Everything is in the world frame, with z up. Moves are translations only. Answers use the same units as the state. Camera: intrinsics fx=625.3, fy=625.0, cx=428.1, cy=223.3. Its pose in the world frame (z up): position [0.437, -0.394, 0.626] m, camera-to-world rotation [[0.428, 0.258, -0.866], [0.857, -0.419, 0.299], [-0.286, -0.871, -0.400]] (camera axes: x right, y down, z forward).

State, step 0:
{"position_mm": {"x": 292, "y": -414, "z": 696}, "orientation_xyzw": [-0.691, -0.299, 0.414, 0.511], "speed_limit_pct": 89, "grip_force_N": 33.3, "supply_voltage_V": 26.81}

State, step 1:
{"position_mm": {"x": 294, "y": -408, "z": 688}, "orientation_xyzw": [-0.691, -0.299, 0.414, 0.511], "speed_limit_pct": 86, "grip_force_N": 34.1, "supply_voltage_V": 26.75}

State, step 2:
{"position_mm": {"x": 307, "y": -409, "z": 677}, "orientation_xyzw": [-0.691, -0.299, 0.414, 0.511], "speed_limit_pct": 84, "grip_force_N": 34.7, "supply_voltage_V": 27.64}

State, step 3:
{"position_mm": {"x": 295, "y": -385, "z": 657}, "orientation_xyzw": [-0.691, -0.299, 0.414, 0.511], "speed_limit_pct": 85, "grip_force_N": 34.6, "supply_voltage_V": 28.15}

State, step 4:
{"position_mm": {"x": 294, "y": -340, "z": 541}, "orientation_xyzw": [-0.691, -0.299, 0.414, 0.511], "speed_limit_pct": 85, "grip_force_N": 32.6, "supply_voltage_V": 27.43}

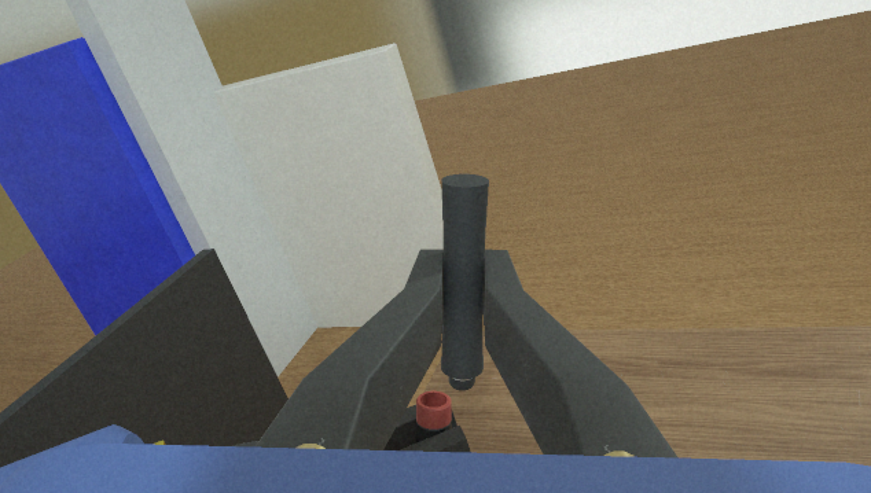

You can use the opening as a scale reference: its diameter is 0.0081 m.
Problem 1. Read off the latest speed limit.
85%
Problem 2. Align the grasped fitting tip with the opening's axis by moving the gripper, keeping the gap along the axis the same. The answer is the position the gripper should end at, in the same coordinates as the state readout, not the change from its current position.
{"x": 286, "y": -345, "z": 543}
